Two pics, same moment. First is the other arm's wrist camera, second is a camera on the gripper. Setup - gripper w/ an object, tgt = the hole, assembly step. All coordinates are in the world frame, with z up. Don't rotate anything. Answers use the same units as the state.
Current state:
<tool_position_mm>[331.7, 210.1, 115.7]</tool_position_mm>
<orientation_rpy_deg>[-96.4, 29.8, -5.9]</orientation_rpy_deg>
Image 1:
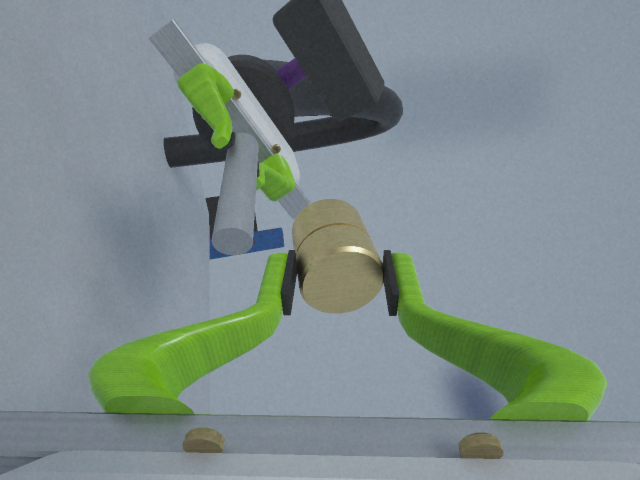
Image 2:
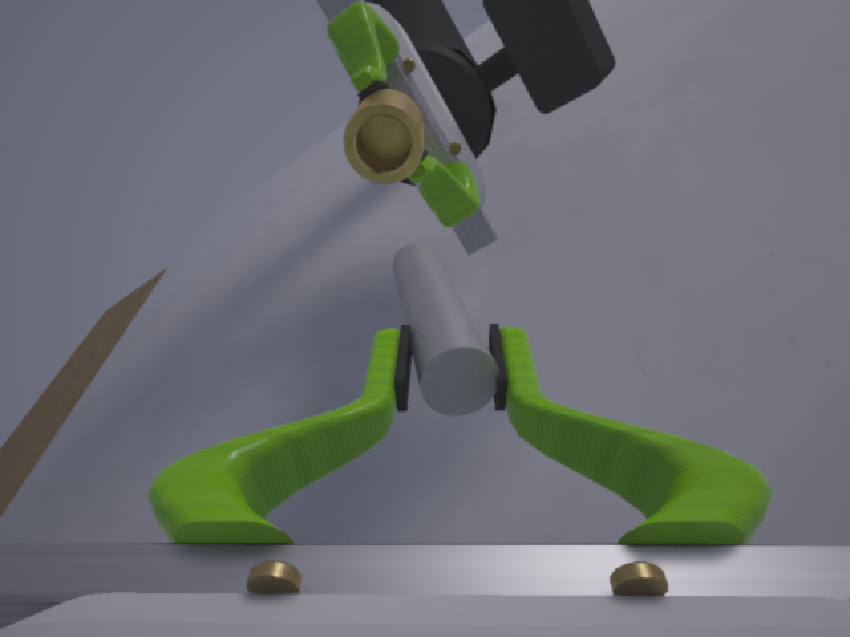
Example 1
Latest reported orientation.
[-96.4, 29.8, -5.9]
